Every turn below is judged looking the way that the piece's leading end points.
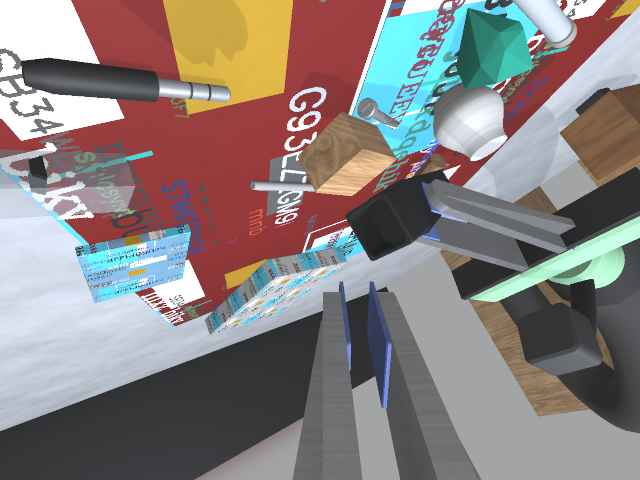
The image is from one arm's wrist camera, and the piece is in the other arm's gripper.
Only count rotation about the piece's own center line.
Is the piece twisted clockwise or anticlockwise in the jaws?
Anticlockwise

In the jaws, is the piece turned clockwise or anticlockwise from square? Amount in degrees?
9° anticlockwise
